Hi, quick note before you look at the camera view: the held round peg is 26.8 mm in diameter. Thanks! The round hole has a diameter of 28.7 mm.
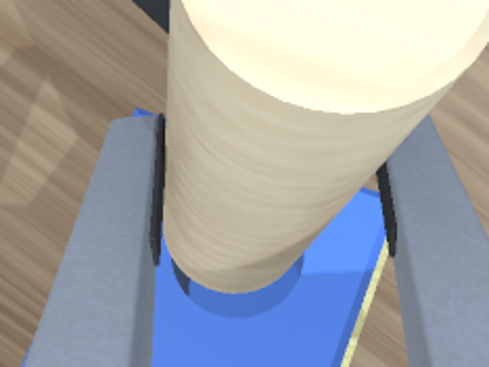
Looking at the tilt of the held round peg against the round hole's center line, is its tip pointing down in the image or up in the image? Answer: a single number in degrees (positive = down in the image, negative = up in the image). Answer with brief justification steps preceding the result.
Tip at [233, 223]
50 mm back along its center line: [260, 156]
If it were straight, that would be at [216, 135]
The difference has a component of 20.8 px down in the image
At about 6.71 px/mm, that's 20.8 / 6.71 = 3.1 mm
Its back end leans asin(3.1 / 50) = 4° that way, so its tip points up in the image
So: -4
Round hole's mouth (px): [237, 251]
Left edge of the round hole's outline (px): [171, 252]
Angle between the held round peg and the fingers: 58 degrees
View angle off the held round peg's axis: 12 degrees
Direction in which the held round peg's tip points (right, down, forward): [-0.04, 0.26, 0.96]
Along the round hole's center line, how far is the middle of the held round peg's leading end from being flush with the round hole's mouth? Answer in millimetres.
Hard to tell when looking along the axis: about 19 to 42 mm. A look from the side would help.
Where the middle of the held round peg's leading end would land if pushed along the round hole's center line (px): [239, 255]
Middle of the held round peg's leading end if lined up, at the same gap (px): [230, 219]
